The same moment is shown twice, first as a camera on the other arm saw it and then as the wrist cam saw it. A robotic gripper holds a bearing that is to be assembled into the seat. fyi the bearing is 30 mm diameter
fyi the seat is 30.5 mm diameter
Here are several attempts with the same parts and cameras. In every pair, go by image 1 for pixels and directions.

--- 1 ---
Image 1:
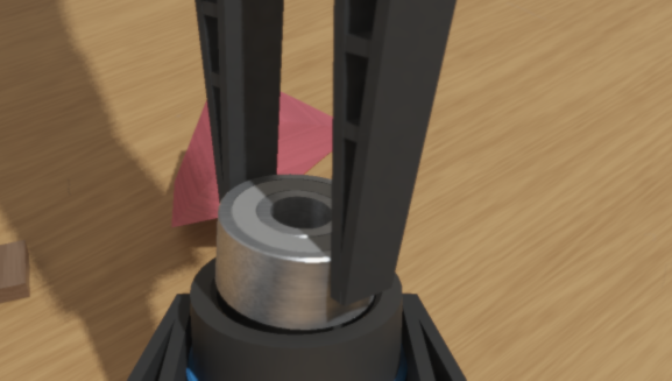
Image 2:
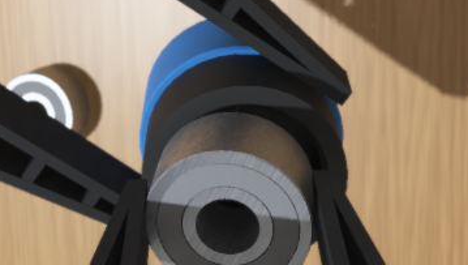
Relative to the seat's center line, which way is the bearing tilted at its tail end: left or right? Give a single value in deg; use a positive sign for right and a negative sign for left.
5
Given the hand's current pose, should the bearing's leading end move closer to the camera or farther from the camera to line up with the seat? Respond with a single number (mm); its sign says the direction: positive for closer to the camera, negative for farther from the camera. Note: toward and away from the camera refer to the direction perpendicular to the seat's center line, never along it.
-2.5
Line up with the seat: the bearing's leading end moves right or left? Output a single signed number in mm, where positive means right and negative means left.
0.1

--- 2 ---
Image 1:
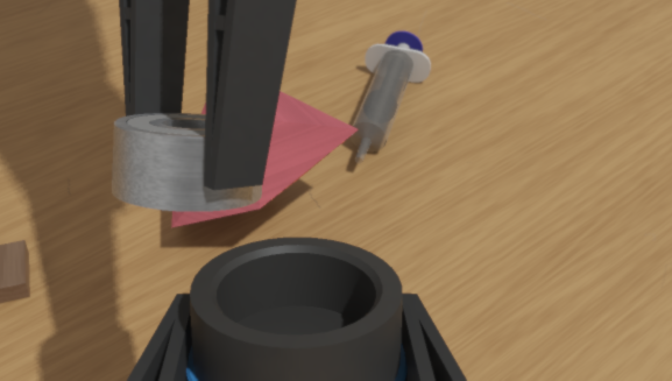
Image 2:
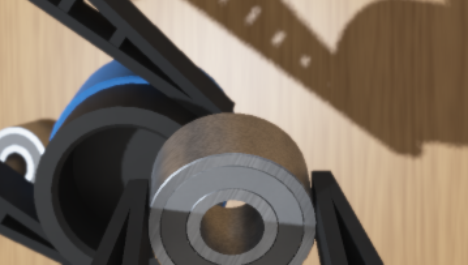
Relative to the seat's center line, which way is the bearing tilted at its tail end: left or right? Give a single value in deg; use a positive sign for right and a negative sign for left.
5
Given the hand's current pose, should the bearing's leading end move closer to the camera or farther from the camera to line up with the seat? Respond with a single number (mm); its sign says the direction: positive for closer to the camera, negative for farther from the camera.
14.7
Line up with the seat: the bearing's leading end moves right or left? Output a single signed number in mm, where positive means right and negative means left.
20.6
